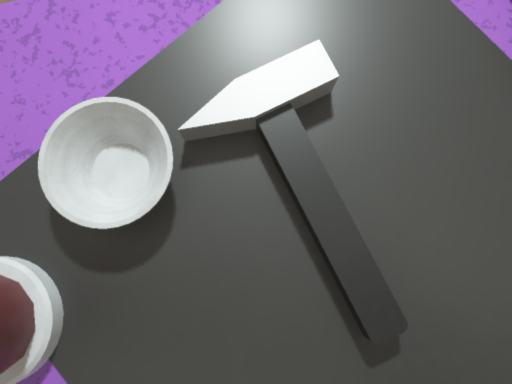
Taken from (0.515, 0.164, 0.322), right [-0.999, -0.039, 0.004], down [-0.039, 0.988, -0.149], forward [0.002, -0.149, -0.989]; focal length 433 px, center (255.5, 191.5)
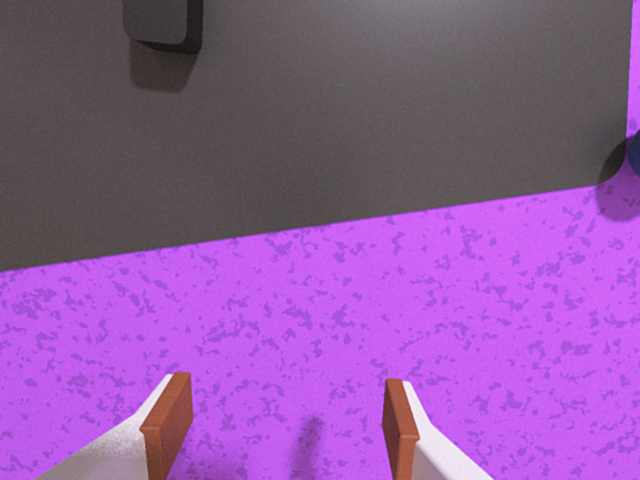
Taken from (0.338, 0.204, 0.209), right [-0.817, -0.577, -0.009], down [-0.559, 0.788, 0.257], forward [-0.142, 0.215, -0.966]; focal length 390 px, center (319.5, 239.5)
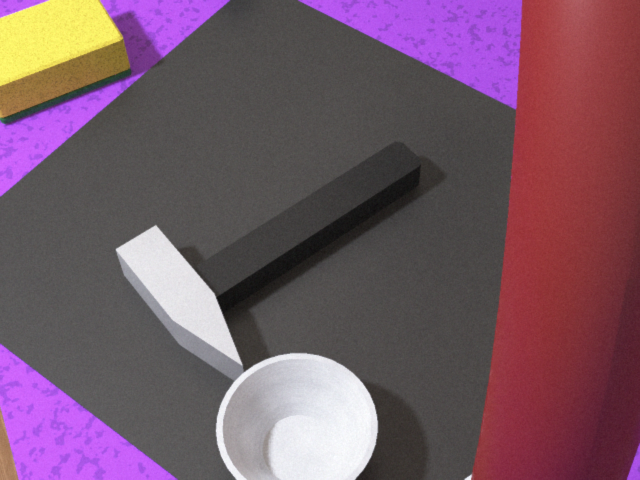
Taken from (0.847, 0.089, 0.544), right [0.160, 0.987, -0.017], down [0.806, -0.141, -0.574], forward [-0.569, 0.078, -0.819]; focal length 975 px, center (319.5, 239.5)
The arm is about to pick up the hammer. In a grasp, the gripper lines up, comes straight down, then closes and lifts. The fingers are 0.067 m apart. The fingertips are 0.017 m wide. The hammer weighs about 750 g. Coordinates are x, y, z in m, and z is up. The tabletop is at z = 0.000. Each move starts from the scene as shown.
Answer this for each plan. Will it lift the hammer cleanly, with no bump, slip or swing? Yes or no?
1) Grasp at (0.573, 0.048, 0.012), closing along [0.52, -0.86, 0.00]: No
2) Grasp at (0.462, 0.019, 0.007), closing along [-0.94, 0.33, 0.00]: No
